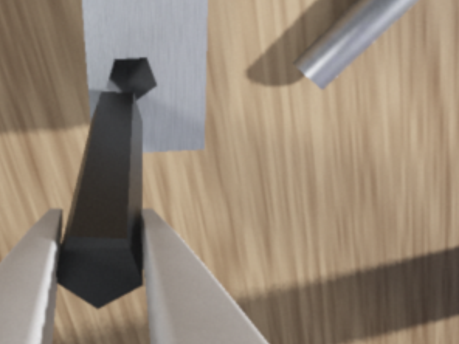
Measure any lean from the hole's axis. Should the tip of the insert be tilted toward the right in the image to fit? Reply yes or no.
no

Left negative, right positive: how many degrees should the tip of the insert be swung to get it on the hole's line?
-4°

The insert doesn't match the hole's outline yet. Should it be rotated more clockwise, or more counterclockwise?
It should be rotated more counterclockwise.

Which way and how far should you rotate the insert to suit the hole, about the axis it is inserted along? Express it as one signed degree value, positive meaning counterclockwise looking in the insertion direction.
+3°

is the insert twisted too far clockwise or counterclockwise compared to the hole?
clockwise

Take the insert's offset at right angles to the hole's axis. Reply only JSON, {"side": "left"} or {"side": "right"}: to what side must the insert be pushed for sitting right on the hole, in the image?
{"side": "right"}

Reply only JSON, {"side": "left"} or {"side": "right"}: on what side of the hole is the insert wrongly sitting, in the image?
{"side": "left"}

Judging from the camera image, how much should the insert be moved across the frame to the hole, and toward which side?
8 mm toward the right

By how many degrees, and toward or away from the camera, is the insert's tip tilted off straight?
4 degrees, away from the camera.

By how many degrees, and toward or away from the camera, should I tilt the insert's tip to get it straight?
4 degrees, toward the camera.

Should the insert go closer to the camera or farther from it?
Closer

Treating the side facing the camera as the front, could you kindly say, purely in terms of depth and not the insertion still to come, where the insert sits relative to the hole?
Behind it
